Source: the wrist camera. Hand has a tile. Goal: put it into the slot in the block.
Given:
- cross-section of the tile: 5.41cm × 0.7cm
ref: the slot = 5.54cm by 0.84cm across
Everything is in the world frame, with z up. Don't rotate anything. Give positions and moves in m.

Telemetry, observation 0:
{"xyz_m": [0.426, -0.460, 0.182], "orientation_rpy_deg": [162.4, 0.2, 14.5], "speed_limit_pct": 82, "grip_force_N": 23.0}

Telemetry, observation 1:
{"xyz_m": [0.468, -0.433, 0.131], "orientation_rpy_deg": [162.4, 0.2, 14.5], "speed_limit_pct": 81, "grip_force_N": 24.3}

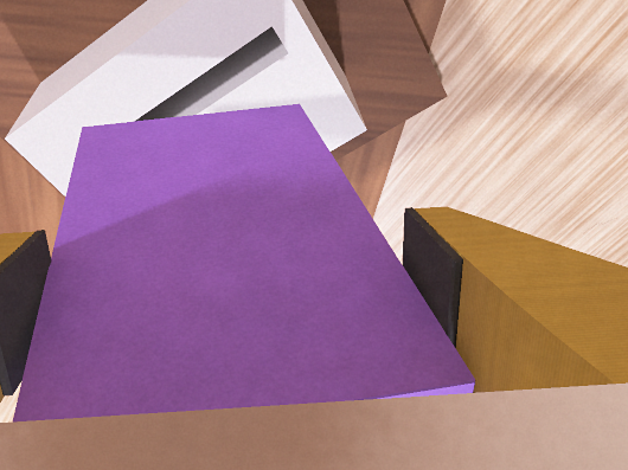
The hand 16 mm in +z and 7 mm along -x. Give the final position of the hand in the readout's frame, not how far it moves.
[0.461, -0.433, 0.147]
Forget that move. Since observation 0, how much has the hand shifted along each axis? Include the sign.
[0.042, 0.027, -0.051]
